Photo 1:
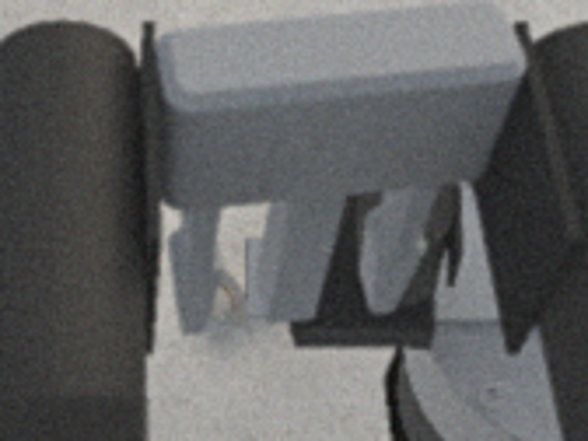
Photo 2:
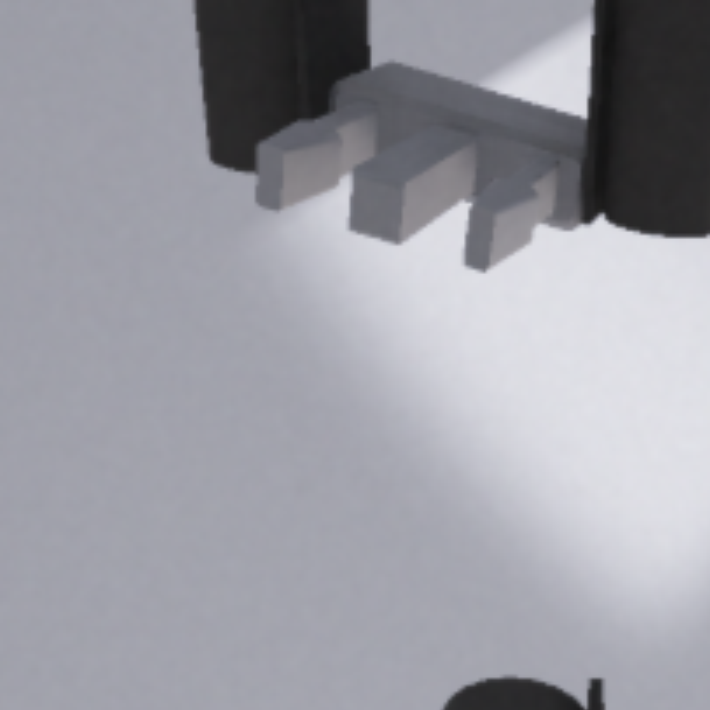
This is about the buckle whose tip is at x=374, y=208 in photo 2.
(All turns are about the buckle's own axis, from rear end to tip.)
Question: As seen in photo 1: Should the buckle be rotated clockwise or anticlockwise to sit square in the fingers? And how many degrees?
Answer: 7.2 degrees clockwise
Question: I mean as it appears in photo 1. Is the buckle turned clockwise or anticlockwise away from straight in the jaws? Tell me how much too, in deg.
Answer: 7.2 degrees anticlockwise
